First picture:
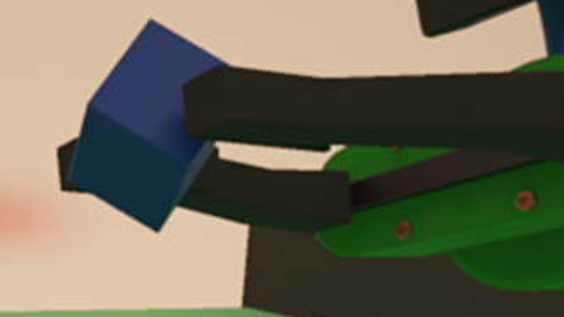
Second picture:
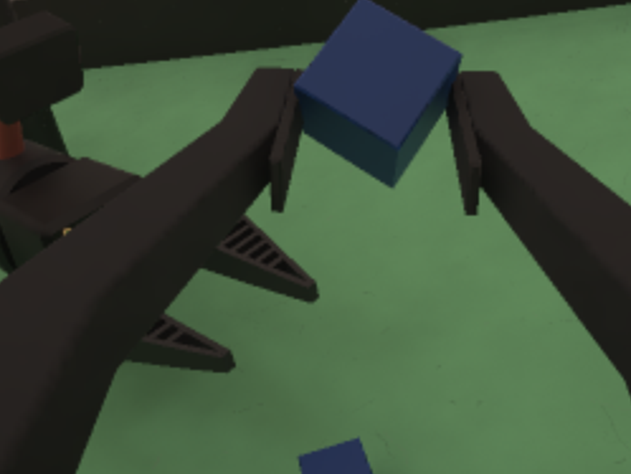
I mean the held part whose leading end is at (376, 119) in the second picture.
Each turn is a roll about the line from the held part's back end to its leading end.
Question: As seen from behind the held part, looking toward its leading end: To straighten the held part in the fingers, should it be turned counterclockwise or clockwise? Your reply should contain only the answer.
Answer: Counterclockwise
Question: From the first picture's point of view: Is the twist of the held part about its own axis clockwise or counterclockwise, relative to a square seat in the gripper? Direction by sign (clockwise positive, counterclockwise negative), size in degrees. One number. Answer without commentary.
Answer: -32.0
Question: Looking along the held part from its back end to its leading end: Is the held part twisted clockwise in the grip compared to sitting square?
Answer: Yes
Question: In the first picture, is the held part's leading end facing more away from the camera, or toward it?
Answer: Toward
